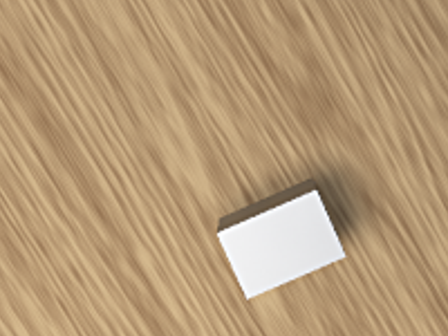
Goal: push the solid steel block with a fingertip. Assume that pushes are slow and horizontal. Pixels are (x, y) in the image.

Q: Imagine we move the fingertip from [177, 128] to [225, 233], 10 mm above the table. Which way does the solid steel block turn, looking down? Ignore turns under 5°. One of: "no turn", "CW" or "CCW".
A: CCW

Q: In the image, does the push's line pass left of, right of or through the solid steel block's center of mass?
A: Left of it

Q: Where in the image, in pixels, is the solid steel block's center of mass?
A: [280, 237]
